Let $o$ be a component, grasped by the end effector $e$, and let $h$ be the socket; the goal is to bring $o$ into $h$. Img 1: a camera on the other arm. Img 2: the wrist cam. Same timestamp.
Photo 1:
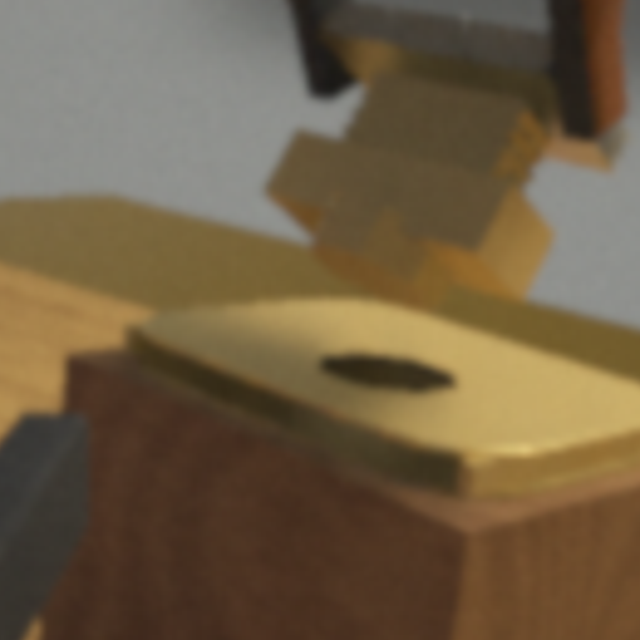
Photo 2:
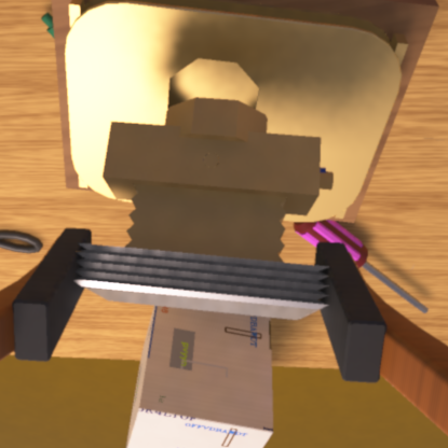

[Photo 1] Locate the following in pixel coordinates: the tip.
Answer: (371, 279)
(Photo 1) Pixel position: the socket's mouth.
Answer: (387, 371)
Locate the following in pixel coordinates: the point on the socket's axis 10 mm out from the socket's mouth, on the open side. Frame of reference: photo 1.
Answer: (394, 324)
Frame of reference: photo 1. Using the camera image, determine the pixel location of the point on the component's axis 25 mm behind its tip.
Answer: (426, 172)
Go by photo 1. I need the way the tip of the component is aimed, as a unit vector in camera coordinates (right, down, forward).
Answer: [-0.45, 0.86, -0.24]
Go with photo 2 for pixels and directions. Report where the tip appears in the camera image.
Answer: (217, 118)
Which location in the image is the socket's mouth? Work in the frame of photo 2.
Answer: (212, 99)
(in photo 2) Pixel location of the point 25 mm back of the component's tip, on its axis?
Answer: (209, 203)
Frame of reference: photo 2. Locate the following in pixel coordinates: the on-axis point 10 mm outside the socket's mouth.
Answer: (210, 117)
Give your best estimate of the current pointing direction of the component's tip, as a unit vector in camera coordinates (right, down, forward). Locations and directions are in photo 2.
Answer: [0.10, -0.94, 0.32]
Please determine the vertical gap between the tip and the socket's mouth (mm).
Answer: 19.4
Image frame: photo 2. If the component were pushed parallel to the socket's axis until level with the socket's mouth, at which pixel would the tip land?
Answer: (220, 81)
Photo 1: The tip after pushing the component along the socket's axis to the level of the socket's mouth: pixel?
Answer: (358, 372)
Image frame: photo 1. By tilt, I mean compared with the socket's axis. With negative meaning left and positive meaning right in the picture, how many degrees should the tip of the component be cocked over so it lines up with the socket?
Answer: 19°
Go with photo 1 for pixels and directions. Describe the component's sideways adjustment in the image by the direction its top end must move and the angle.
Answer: Left, 19°
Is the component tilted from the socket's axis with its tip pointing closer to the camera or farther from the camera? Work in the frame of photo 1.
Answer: Closer
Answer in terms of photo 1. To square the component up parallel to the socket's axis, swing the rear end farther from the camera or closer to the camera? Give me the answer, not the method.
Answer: Closer
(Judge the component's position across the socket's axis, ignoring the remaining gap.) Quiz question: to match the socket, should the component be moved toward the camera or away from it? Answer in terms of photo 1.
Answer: Away from it
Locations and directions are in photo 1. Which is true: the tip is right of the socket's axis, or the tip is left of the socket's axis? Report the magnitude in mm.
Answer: 5.8 mm left
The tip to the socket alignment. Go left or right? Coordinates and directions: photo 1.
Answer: Right
